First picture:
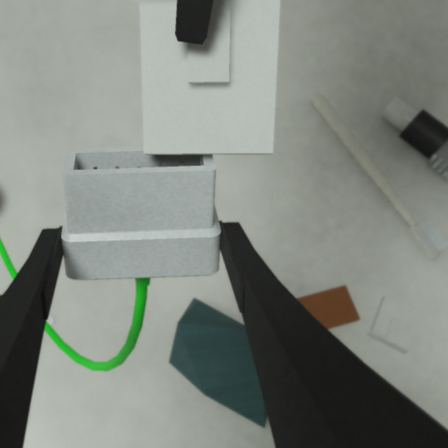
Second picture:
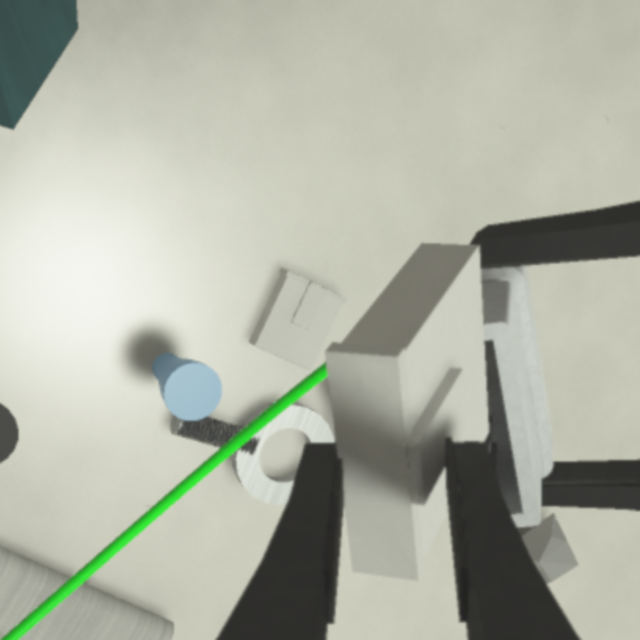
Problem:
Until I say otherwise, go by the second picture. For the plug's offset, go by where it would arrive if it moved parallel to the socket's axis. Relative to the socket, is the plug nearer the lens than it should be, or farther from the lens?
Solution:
Nearer
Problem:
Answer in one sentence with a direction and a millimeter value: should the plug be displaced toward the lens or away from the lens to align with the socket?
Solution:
It should be displaced 12.7 mm away from the lens.
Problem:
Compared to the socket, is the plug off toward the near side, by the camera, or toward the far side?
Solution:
Toward the near side, 12.7 mm.
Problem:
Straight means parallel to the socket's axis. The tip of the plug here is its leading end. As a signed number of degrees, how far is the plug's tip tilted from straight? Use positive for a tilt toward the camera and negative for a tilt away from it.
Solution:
+3°
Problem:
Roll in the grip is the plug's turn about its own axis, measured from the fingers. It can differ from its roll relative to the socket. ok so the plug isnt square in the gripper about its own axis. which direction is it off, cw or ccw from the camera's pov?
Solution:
ccw
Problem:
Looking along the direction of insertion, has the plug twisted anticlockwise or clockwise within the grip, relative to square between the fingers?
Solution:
anticlockwise
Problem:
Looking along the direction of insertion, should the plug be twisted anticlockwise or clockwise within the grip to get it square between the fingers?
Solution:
clockwise
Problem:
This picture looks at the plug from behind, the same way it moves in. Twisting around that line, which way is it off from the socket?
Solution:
Clockwise.
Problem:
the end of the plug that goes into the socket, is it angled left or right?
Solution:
right
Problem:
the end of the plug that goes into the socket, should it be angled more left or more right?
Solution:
left
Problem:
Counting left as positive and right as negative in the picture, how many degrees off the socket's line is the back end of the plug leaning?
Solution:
12°
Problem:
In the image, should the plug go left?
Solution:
No
